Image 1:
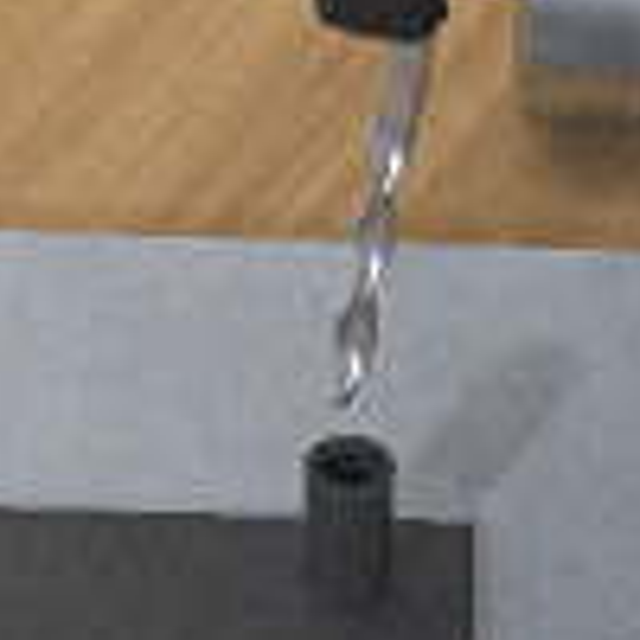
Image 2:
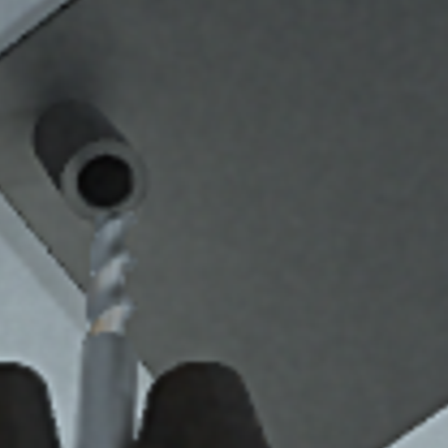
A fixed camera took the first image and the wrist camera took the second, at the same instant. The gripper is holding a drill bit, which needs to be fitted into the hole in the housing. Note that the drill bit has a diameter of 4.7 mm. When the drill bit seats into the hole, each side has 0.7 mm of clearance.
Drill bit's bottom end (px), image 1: (341, 399)
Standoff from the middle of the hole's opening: 7.9 mm

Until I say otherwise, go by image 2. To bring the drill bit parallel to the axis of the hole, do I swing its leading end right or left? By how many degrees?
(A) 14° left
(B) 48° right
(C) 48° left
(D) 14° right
A

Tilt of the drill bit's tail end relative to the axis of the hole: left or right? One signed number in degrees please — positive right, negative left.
-14
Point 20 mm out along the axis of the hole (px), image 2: (153, 245)
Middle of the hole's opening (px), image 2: (105, 182)
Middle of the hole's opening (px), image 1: (349, 465)
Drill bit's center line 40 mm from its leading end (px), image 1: (409, 54)
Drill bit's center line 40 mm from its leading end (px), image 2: (106, 390)

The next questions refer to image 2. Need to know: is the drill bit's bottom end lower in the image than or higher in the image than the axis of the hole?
Lower

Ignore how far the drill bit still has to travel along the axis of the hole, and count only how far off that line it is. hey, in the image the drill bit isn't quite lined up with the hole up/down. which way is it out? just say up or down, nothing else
down
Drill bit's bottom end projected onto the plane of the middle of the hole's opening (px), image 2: (98, 197)

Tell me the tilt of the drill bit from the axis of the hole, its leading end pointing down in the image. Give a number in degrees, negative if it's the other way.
-1
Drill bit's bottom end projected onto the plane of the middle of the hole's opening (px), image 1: (340, 454)
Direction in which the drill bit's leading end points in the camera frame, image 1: [-0.18, 0.77, 0.61]
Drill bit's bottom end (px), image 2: (115, 221)
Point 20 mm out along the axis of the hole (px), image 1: (352, 321)

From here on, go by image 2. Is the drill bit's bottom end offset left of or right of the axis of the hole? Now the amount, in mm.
Left, 0.6 mm

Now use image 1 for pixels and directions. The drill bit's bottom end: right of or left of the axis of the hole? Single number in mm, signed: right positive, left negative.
-0.9
